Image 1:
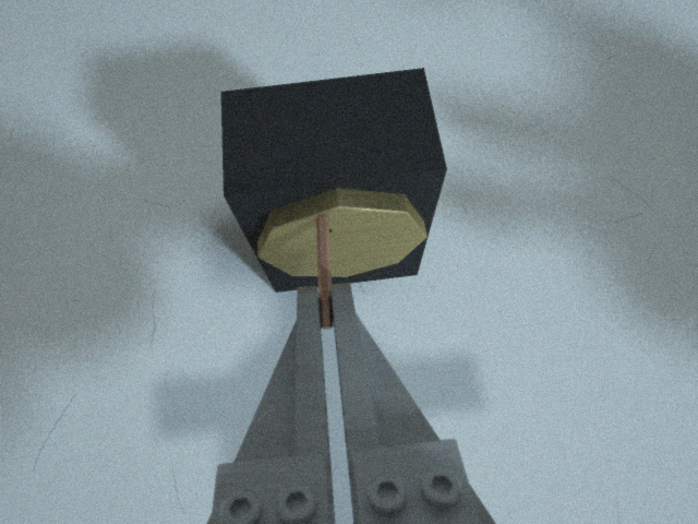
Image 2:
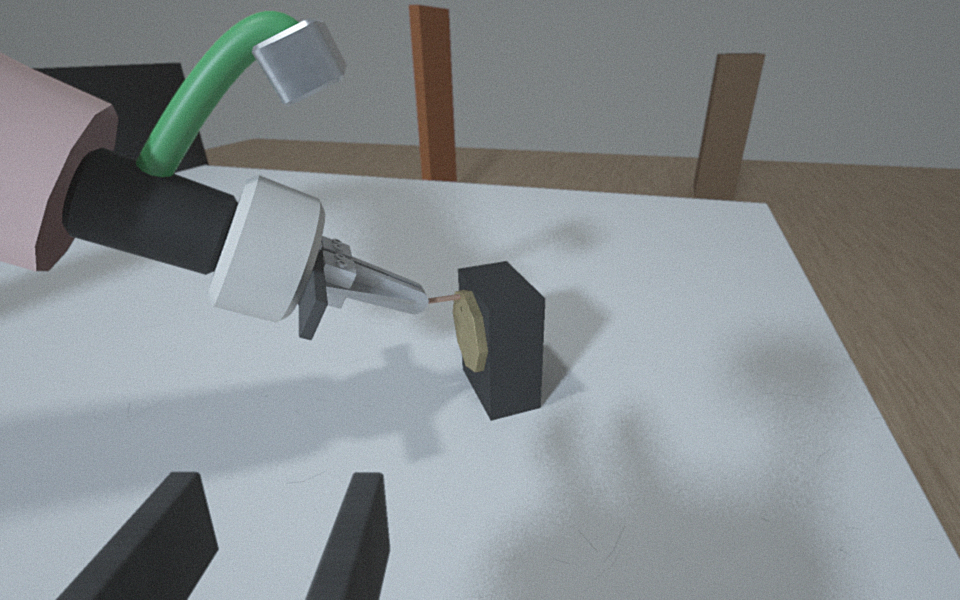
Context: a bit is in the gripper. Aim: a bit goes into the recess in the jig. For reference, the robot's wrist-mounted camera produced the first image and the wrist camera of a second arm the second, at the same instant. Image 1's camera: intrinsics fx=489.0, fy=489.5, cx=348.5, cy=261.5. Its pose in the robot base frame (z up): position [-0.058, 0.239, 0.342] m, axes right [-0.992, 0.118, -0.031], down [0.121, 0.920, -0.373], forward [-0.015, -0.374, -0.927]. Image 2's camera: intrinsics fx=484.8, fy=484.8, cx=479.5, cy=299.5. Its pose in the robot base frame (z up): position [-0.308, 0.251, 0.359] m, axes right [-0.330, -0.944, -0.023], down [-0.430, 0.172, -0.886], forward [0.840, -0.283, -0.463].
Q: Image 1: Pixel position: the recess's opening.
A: (325, 231)
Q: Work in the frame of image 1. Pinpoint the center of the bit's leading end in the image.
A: (322, 218)
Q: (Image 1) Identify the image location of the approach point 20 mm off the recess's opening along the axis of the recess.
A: (332, 297)
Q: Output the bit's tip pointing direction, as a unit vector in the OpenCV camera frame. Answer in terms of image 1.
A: [-0.05, -0.93, 0.38]
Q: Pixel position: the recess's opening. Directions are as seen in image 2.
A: (461, 308)
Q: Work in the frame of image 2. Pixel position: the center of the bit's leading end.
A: (460, 296)
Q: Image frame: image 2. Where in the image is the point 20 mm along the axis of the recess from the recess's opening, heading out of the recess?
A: (429, 314)
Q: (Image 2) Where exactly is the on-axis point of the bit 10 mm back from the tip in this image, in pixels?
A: (444, 298)
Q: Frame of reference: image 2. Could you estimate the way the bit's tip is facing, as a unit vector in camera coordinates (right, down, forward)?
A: [0.96, -0.14, 0.23]
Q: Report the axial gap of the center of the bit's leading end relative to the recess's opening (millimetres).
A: 0.2
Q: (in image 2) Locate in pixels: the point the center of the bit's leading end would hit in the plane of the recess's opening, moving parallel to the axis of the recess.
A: (460, 296)
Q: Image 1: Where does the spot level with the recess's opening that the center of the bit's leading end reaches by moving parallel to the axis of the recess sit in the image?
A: (322, 217)
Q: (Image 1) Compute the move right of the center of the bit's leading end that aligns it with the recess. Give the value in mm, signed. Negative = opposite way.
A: 0.4
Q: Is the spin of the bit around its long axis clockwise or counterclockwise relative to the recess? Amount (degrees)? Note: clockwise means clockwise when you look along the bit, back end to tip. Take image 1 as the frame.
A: Can't tell exactly from this view: probably between 22° clockwise and 18° counterclockwise. I'd look again from closer, or from another side.
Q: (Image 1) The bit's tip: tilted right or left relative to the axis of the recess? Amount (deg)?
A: 4° right
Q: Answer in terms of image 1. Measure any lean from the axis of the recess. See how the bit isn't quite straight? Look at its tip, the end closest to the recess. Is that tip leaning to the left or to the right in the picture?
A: Right
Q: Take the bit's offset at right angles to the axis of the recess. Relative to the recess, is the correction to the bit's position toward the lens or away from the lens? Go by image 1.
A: Away from the lens
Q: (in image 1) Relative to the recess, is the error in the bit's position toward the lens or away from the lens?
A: Toward the lens
